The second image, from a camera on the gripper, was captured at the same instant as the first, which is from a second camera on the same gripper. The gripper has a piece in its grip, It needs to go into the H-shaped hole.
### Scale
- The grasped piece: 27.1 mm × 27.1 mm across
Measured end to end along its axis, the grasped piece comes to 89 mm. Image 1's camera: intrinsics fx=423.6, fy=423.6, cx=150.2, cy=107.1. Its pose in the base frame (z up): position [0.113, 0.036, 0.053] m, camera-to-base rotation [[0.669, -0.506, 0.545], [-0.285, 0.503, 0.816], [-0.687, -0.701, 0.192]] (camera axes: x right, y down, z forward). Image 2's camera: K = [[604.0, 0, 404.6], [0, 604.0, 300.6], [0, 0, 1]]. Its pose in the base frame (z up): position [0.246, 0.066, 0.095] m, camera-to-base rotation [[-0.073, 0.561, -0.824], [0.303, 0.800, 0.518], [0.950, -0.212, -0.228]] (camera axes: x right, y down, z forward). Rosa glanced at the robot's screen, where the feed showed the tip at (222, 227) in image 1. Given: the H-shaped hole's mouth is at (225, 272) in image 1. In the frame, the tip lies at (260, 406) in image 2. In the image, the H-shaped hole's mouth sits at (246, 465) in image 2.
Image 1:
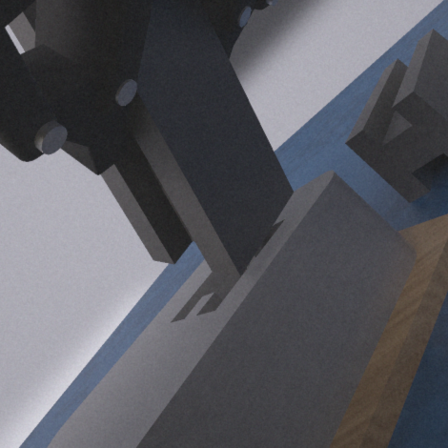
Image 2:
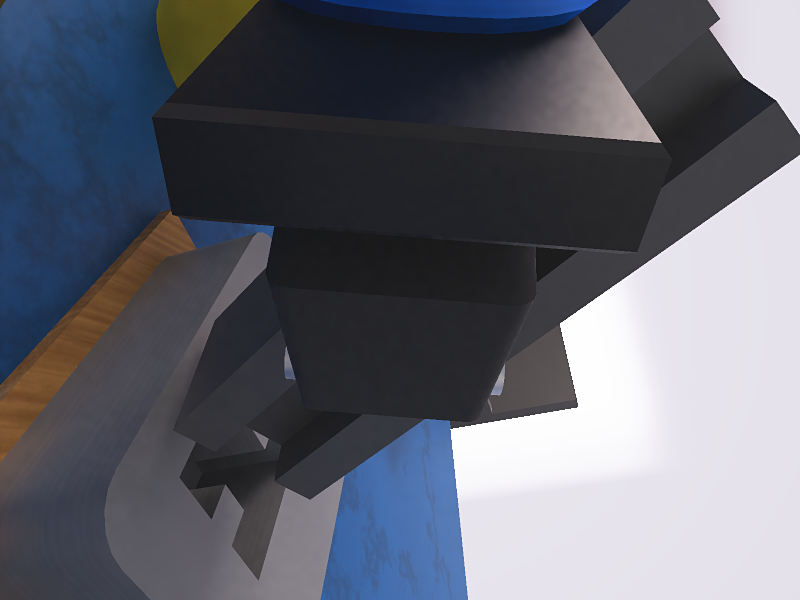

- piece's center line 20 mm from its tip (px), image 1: (185, 159)
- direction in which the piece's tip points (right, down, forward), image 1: [0.47, 0.85, 0.23]
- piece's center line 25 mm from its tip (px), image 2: (348, 330)
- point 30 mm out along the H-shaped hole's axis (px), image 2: (387, 441)
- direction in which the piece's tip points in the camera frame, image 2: [-0.69, 0.58, 0.44]
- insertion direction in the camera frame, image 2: [-0.95, 0.21, 0.23]
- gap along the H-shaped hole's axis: 10.4 mm
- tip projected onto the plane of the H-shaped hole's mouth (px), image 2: (210, 415)
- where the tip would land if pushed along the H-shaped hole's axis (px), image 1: (253, 259)
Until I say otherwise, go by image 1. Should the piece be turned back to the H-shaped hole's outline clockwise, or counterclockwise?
clockwise
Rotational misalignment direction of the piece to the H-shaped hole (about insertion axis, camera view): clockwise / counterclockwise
counterclockwise
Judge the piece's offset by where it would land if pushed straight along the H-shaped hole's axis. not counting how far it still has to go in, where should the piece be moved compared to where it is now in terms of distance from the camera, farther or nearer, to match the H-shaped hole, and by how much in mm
farther, 13.0 mm
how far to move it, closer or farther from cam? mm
farther, 13.0 mm
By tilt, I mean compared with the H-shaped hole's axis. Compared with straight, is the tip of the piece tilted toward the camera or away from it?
The tip is tilted 26° away from the camera.
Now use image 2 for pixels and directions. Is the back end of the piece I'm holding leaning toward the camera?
Yes.
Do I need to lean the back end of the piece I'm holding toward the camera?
No.
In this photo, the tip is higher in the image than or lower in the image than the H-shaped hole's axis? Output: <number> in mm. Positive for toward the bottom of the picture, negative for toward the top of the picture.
-10.6
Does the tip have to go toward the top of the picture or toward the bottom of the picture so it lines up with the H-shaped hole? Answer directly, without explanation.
down
